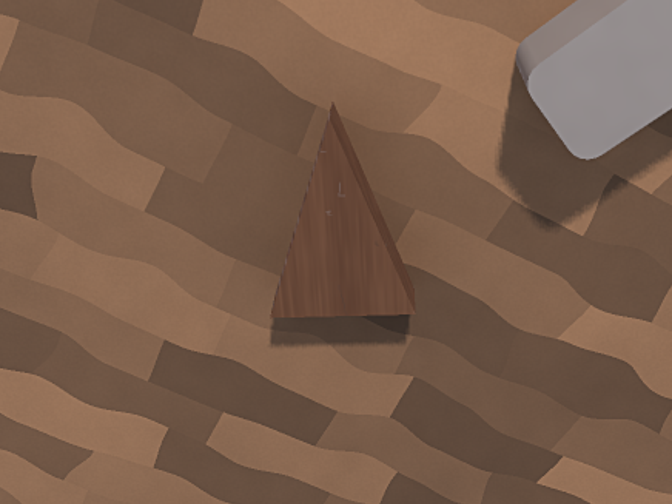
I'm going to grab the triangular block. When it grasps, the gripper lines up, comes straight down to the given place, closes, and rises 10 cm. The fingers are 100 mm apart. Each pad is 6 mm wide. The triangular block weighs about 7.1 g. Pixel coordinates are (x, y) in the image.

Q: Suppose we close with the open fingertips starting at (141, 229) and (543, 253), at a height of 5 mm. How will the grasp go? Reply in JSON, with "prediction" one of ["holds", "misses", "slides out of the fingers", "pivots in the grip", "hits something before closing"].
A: {"prediction": "holds"}
